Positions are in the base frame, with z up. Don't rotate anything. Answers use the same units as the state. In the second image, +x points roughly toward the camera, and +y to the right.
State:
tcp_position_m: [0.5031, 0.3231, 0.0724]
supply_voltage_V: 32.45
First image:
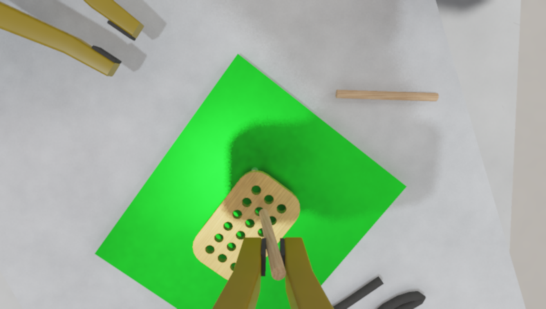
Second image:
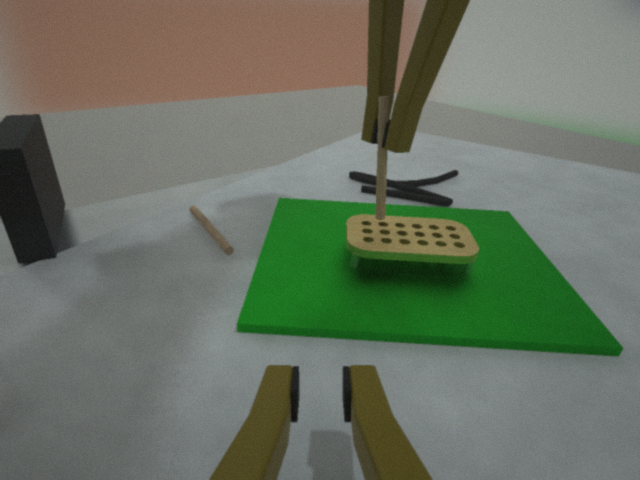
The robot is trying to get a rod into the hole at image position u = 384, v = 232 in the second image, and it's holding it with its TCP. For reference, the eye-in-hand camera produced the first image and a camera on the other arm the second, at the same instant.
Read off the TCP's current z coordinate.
0.0724 m
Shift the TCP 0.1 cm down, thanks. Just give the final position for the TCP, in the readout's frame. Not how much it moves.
[0.5031, 0.3231, 0.0714]
